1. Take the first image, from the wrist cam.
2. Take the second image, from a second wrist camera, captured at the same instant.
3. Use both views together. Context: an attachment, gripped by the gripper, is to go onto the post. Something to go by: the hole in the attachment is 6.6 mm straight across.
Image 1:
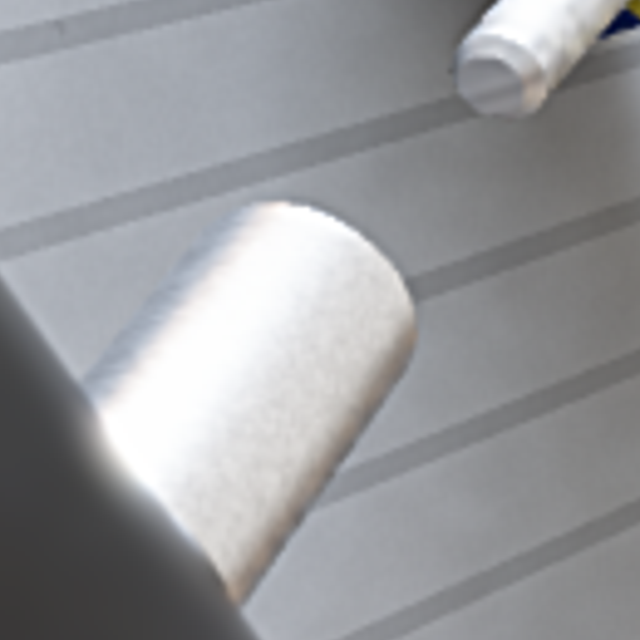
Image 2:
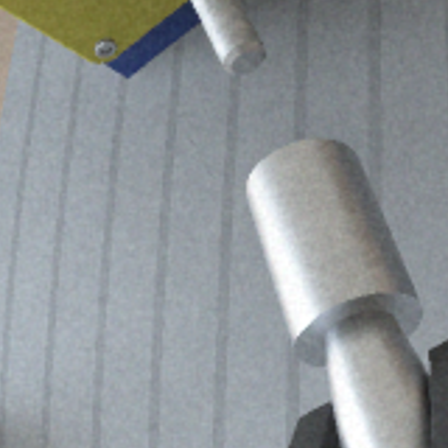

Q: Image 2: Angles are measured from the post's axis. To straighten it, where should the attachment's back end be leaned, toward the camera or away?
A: It should be leaned away from the camera.

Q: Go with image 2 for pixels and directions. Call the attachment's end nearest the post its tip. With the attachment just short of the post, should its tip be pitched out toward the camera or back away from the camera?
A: Out toward the camera

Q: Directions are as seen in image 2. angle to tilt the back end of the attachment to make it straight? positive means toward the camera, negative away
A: -9°

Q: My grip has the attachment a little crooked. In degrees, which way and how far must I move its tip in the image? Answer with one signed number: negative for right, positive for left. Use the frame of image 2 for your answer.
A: 4°
